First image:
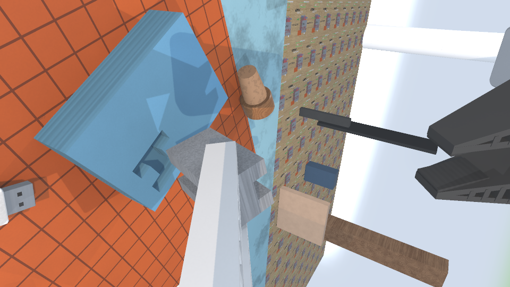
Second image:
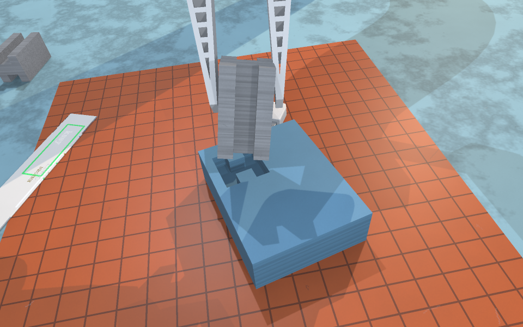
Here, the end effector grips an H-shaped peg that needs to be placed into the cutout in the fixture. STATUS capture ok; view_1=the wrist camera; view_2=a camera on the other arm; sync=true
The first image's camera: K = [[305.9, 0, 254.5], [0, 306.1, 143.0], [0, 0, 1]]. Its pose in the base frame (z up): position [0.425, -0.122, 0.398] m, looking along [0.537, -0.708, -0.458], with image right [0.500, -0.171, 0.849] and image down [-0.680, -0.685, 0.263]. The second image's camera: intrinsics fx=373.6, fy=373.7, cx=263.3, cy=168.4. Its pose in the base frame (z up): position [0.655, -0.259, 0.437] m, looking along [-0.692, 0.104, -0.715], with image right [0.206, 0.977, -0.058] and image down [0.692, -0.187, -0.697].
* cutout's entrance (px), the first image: (160, 162)
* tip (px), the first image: (196, 158)
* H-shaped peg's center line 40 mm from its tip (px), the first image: (234, 188)
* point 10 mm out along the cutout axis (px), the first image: (173, 167)
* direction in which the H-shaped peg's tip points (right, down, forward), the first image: [-0.60, -0.32, 0.73]
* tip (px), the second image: (243, 149)
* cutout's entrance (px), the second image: (240, 165)
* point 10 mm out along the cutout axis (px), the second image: (238, 153)
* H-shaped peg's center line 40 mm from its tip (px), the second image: (246, 79)
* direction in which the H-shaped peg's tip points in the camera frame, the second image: [-0.07, 0.90, 0.43]
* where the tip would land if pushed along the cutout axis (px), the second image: (246, 174)
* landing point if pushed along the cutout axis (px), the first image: (169, 148)

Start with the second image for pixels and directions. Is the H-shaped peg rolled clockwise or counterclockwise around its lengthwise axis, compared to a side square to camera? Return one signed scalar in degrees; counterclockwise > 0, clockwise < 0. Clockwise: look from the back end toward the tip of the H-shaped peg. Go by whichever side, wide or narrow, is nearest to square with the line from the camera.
1.2

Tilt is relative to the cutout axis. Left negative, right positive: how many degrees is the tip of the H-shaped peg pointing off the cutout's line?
-9.6°

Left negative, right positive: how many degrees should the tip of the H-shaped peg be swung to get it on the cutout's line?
9.6°

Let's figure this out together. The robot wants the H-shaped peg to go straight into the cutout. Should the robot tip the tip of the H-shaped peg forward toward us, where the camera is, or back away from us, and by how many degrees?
Back away from us, 19.0 degrees.

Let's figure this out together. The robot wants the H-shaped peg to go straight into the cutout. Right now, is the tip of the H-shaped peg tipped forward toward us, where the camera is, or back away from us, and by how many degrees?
Forward toward us, 19.0 degrees.

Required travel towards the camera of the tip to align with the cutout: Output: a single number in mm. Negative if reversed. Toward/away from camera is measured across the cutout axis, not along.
-9

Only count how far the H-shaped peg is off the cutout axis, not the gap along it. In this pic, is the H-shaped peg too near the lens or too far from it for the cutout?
Too near

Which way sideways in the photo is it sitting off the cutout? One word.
right

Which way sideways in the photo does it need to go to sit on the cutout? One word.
left

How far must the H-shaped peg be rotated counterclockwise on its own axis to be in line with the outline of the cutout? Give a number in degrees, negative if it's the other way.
21.2

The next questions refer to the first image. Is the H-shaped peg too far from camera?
Yes
